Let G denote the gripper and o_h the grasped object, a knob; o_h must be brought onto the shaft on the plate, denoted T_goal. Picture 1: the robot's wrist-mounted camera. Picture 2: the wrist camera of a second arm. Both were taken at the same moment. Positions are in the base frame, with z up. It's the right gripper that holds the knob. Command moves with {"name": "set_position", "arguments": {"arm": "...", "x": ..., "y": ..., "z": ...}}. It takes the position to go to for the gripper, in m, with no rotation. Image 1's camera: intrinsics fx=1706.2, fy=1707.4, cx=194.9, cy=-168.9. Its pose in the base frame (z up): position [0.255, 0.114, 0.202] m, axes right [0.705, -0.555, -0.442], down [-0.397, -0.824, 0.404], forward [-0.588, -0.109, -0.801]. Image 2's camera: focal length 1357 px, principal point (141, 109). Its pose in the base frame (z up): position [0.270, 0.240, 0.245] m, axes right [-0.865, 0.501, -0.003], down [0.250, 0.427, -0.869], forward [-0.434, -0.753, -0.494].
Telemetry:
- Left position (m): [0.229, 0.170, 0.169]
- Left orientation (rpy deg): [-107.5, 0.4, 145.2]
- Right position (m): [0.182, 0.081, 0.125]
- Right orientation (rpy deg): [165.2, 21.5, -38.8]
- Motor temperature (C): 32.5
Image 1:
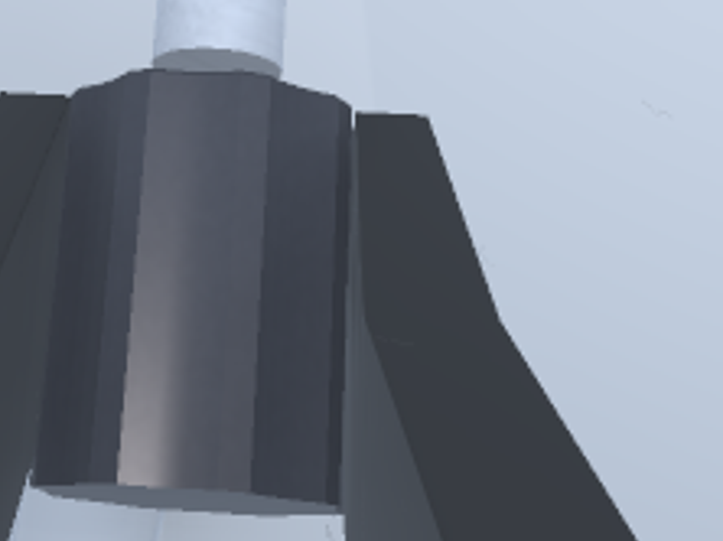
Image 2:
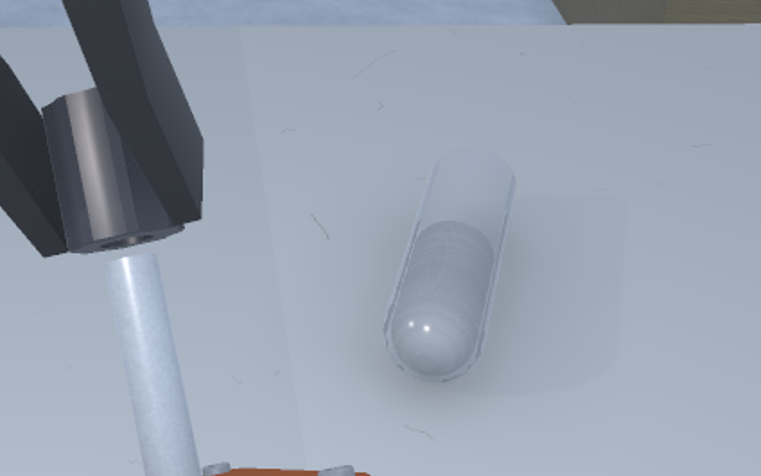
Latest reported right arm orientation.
[165.2, 21.5, -38.8]
